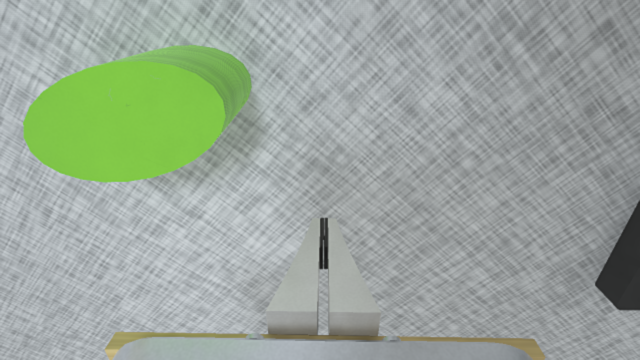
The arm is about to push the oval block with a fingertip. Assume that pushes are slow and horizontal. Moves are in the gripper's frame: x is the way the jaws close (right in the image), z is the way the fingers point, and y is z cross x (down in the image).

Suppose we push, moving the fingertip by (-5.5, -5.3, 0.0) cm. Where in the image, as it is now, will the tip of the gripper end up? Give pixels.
(169, 106)

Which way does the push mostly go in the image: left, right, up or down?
left

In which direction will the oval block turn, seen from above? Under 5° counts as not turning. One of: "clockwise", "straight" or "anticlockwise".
anticlockwise
